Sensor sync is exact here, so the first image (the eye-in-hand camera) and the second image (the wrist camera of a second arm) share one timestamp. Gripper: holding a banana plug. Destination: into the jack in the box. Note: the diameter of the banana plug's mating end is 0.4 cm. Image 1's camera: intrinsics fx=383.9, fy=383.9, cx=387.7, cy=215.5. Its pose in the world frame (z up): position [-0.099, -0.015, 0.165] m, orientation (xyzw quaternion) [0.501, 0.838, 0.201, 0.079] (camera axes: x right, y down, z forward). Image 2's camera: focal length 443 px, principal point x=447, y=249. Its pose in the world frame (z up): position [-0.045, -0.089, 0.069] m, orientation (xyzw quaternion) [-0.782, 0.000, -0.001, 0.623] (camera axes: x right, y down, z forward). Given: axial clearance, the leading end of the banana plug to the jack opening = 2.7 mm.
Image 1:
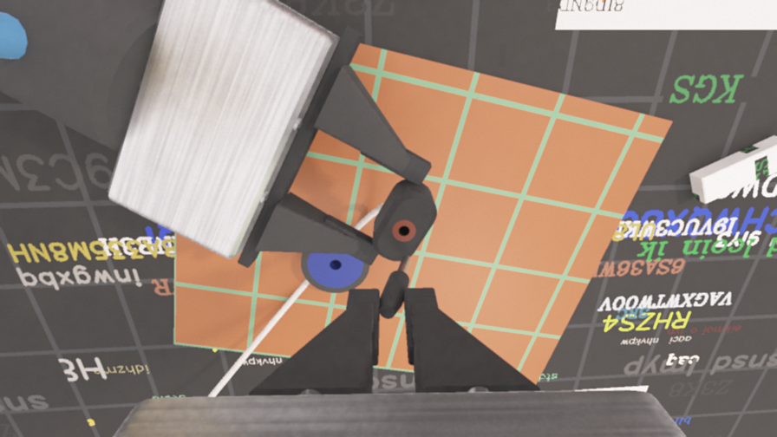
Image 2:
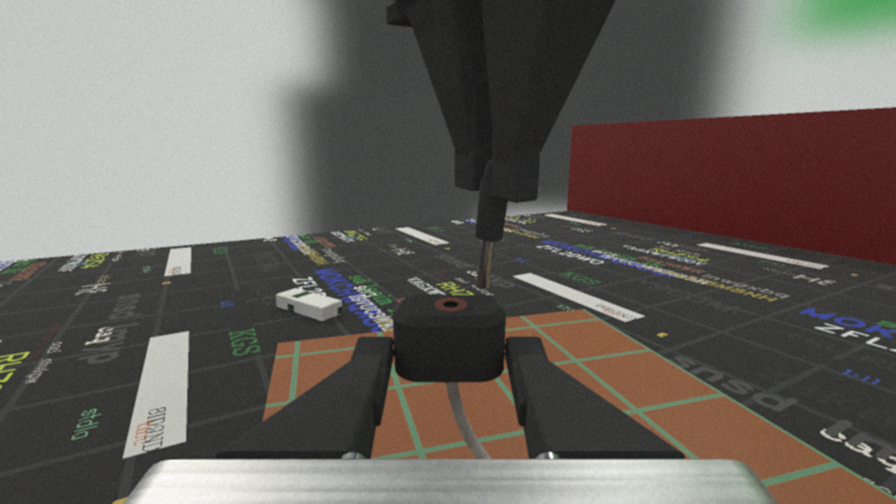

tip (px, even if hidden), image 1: x=406, y=259
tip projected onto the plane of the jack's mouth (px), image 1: x=406, y=256
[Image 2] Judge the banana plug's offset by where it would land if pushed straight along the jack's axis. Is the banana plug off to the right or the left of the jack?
It's off to the right.
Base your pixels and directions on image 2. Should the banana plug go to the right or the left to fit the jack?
It should go to the left.
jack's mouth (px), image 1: x=404, y=230
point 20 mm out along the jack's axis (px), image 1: x=406, y=253
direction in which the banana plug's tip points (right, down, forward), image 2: [-0.07, 0.87, 0.49]
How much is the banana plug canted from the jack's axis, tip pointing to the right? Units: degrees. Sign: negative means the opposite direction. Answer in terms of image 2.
-4
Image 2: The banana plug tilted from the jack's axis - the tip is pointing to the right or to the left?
left
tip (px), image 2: x=482, y=287
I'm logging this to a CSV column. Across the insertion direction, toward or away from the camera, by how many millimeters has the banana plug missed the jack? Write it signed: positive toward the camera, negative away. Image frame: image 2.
-7.2
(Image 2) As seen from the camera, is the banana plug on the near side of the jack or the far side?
far
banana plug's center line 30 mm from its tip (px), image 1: x=392, y=296
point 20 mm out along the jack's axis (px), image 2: x=450, y=239
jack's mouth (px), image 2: x=450, y=304
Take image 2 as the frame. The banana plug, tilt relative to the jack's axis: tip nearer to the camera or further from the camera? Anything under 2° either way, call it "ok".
further
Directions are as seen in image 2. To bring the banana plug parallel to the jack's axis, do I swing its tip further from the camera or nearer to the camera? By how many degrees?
nearer, 12°
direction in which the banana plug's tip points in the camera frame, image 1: [0.21, -0.33, 0.92]
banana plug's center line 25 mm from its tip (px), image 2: x=491, y=212
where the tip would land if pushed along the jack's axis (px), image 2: x=482, y=295
